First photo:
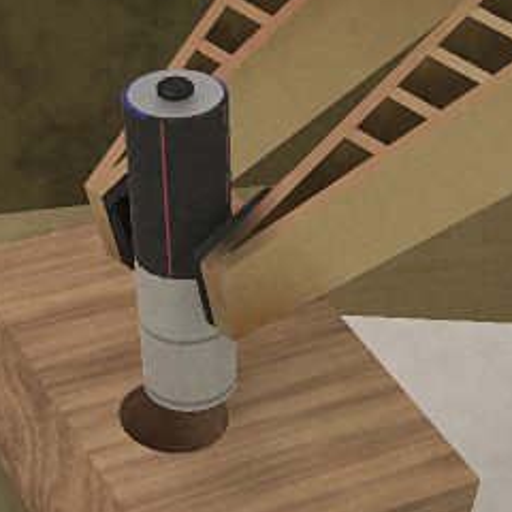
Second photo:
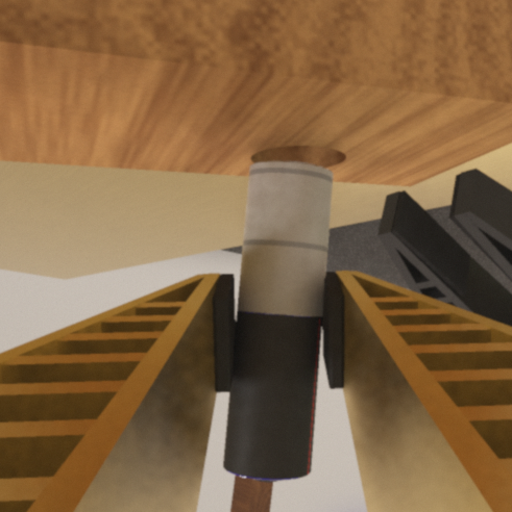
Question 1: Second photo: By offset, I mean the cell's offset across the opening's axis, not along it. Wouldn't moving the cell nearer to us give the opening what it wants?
No
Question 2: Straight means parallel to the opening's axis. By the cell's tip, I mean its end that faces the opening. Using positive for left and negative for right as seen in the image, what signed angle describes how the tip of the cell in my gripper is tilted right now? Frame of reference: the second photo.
-5.7°
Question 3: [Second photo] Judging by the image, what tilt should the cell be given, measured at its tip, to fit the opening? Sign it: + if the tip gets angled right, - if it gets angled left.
-5.7°
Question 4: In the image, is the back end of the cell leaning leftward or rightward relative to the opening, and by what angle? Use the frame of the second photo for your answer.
Leftward, 5.7°
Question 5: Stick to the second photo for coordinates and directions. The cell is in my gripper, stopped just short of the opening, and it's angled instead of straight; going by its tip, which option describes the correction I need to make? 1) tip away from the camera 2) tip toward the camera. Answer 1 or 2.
1
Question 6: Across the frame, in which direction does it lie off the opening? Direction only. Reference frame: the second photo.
left
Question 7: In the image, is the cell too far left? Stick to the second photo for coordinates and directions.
Yes
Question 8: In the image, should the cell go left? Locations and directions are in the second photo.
No
